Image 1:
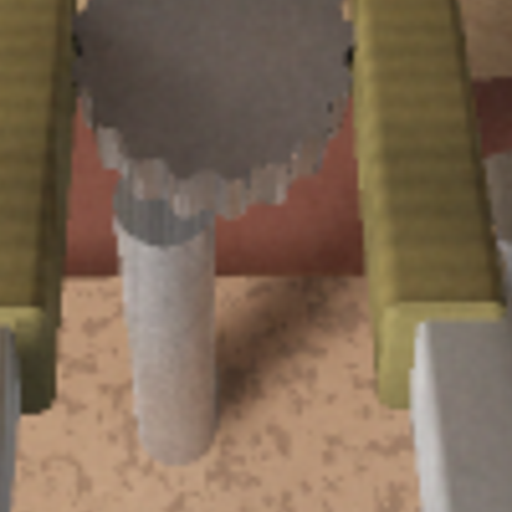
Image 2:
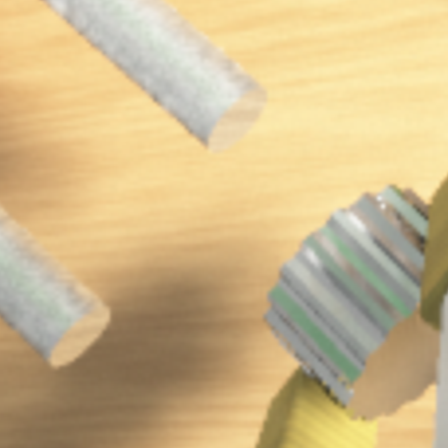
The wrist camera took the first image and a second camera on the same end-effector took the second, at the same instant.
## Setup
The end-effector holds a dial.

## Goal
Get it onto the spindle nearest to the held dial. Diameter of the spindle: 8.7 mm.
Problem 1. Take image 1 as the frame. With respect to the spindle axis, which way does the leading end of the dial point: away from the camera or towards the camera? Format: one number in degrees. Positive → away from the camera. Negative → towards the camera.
12
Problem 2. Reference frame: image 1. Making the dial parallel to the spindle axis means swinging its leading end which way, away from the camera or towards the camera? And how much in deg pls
Towards, 12 degrees
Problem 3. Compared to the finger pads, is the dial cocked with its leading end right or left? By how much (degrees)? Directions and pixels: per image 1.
0 degrees
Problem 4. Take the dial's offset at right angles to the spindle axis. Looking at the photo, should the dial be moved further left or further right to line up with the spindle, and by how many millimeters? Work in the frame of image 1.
Further left, 4.3 mm
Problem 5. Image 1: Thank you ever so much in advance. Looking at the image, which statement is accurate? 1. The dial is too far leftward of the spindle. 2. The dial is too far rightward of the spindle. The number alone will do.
2
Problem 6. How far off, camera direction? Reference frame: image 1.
1.2 mm too far from the camera.
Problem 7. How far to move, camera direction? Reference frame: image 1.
1.2 mm toward the camera.
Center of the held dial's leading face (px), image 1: (213, 89)
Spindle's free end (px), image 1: (164, 200)
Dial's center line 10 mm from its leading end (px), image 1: (213, 52)
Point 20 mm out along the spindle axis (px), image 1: (158, 92)
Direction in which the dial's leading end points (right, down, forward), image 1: [-0.02, 0.31, 0.95]
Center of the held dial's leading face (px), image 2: (344, 262)
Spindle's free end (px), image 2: (238, 120)
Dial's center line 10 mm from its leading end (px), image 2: (407, 327)
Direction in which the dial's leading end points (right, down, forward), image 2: [-0.66, -0.65, 0.37]
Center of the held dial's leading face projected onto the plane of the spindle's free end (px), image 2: (220, 152)
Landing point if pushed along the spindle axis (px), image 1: (214, 185)
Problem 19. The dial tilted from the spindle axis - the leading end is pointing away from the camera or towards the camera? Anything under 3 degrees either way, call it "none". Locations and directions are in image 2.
Away
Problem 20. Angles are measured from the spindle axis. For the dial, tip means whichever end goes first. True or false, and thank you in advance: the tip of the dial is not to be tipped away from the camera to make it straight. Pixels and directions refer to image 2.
True
